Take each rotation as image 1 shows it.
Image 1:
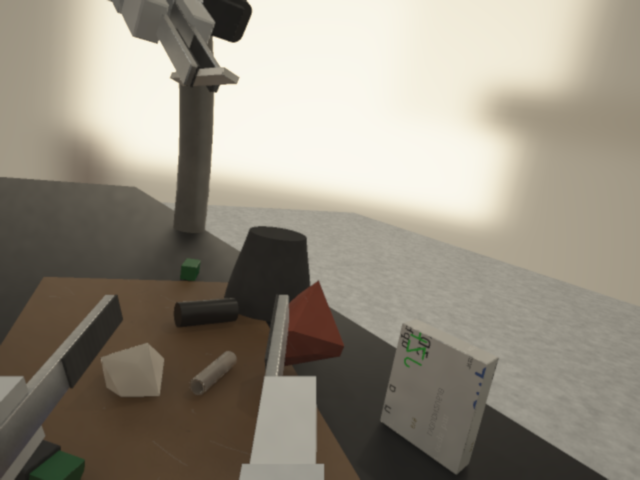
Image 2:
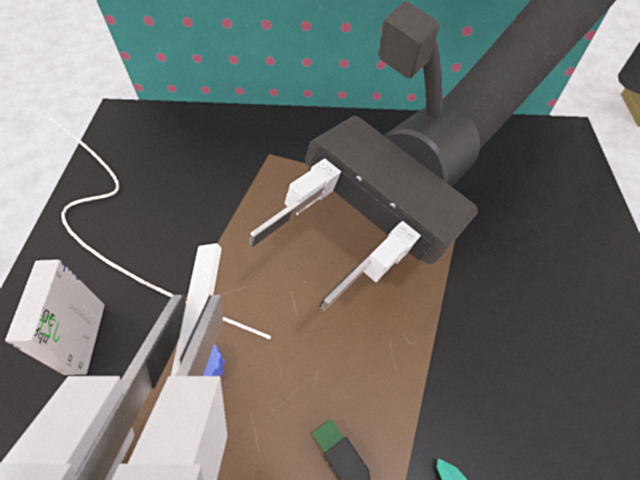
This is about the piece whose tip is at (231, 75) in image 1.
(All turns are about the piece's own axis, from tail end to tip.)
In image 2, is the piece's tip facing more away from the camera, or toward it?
Away

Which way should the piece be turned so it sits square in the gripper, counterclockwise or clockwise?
Counterclockwise

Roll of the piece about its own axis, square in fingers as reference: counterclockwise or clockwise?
Clockwise

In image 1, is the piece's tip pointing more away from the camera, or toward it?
Toward
